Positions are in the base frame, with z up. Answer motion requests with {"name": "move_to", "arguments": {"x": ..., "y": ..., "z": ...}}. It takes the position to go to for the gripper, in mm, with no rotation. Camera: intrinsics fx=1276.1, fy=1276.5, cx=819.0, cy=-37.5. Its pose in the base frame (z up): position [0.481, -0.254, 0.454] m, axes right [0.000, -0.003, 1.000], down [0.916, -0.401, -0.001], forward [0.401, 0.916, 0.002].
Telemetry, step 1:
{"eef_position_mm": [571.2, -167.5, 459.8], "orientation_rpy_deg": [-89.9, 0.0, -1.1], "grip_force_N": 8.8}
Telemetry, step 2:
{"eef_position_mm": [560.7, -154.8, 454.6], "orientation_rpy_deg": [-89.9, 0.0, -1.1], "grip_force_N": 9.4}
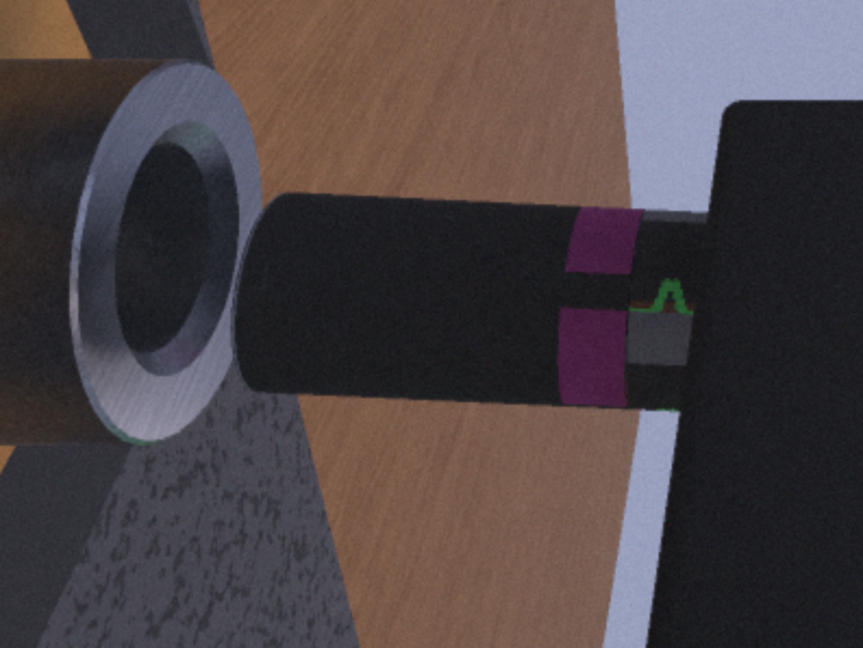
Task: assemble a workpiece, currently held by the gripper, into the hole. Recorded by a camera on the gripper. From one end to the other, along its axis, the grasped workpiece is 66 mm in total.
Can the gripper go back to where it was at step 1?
{"name": "move_to", "arguments": {"x": 571.2, "y": -167.5, "z": 459.8}}

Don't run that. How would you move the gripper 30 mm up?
{"name": "move_to", "arguments": {"x": 560.7, "y": -154.8, "z": 484.6}}

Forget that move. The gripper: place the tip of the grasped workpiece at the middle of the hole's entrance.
{"name": "move_to", "arguments": {"x": 555.4, "y": -155.2, "z": 447.6}}
